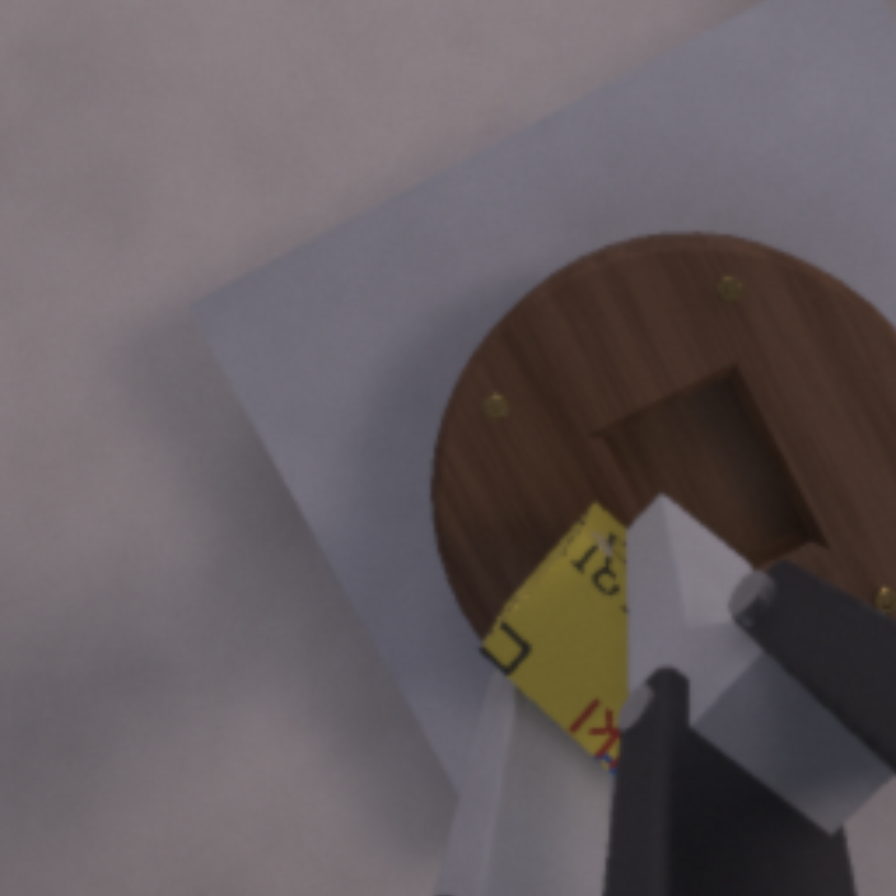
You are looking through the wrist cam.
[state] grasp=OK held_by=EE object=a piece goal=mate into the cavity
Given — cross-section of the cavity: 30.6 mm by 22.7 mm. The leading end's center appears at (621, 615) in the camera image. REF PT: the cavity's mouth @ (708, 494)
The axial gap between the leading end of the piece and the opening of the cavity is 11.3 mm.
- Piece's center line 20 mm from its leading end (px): (613, 661)
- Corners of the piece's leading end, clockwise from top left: (595, 501), (737, 628), (648, 731), (507, 602)
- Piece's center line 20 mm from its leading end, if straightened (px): (618, 684)
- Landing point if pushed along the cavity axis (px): (623, 584)

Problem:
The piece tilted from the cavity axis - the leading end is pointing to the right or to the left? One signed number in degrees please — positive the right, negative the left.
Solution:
1

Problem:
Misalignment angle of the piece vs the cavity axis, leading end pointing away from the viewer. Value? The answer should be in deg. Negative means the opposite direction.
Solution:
9

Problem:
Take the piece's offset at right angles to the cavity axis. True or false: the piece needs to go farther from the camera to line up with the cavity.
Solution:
False

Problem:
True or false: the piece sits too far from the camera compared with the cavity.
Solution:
True

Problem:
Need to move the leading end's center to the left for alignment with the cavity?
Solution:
No

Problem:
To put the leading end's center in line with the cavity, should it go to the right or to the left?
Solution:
Right

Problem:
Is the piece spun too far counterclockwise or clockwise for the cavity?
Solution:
Counterclockwise

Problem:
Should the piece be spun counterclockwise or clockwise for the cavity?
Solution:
Clockwise
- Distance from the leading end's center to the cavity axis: 20.5 mm
